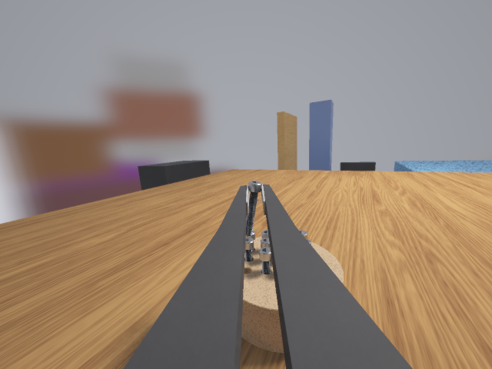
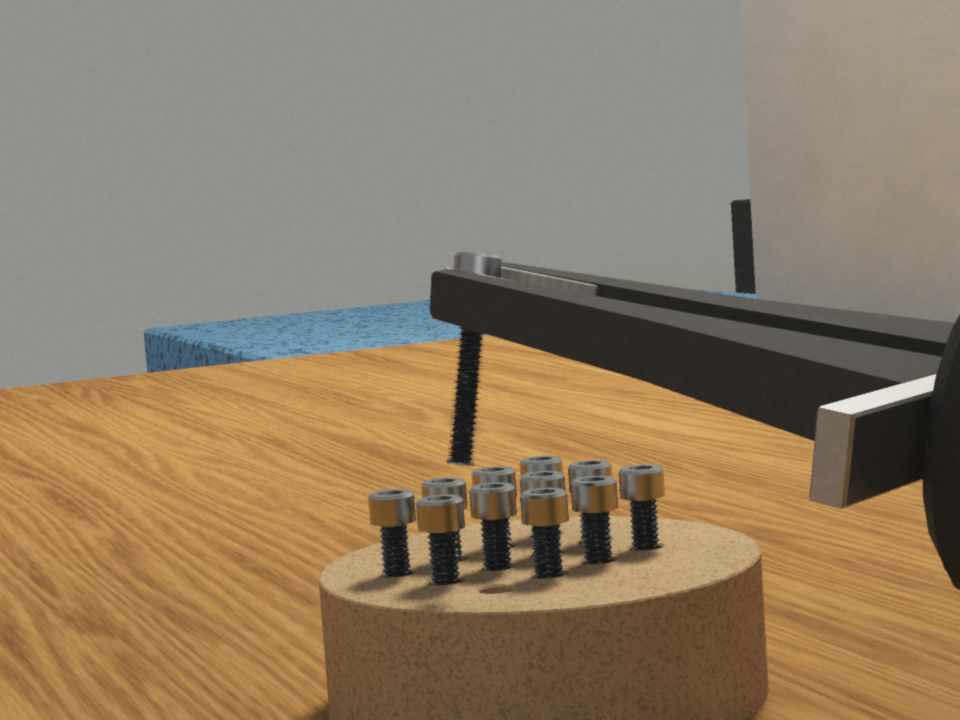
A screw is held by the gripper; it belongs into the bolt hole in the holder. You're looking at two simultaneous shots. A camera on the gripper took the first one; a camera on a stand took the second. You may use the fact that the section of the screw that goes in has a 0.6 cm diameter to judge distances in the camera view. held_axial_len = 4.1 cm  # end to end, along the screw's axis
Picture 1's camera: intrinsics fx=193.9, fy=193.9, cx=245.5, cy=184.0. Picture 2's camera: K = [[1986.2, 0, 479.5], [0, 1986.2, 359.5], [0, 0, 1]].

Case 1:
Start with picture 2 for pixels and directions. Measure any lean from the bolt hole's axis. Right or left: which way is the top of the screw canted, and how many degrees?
Right, 9 degrees

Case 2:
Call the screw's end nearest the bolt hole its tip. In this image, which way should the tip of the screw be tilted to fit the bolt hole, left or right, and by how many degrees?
Right, 9 degrees

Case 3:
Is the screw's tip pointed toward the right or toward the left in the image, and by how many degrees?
Toward the left, 9°

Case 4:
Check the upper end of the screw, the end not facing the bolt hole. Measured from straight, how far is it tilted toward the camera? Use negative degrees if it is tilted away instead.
-6°

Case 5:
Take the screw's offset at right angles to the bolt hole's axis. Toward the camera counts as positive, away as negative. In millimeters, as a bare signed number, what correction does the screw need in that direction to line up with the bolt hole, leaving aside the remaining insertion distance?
7.3

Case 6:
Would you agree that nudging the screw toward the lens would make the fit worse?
No

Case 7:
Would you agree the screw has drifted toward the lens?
No

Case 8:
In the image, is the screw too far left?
Yes
